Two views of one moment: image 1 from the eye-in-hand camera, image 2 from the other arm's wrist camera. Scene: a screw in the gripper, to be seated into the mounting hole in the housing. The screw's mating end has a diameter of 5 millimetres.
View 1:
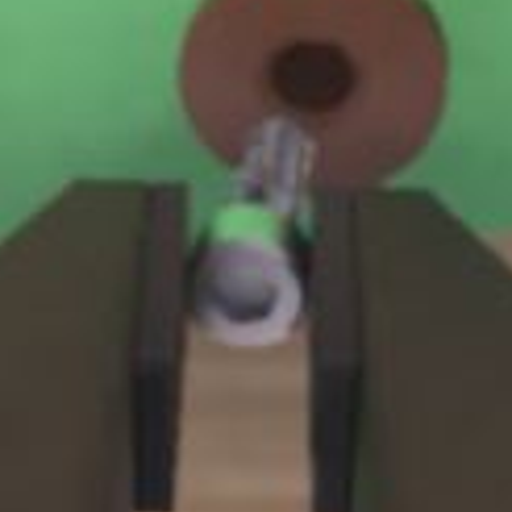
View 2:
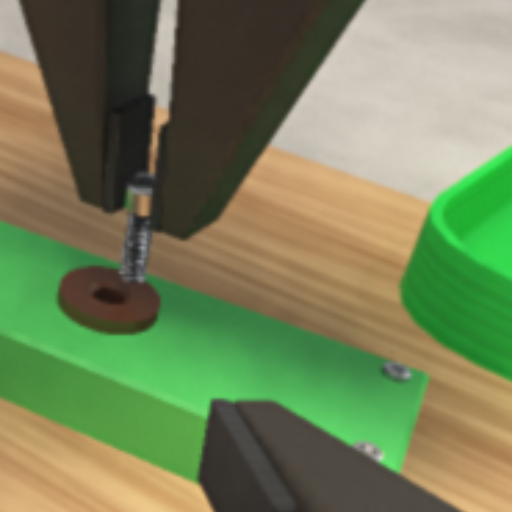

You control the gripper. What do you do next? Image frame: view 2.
Tilt the screw's rear end 3 degrees right and 6 degrees farther from the camera, pivoting on its leading end. Move the screw 3.3 mm left and 1.9 mm closer to the camera. Then push it straight in.
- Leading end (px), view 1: (277, 148)
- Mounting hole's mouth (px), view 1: (311, 83)
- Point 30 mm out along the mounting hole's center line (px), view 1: (271, 337)
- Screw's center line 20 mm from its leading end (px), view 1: (246, 286)
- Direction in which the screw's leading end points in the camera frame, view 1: [0.10, -0.32, 0.94]
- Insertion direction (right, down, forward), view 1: [0.10, -0.42, 0.90]
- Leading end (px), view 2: (132, 275)
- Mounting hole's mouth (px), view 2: (109, 292)
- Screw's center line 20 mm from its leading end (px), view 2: (146, 187)
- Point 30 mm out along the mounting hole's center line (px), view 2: (140, 154)
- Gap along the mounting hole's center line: 3.8 mm
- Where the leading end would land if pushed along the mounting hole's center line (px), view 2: (128, 292)
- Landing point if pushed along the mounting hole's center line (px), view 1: (282, 120)
